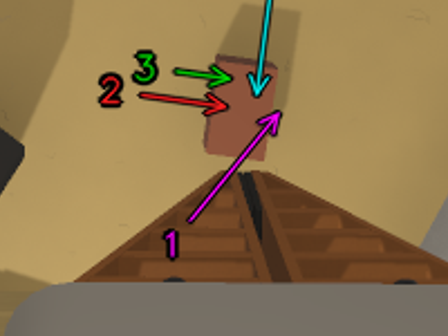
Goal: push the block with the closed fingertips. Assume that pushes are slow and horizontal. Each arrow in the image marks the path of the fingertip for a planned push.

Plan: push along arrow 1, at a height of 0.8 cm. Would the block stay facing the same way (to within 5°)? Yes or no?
No
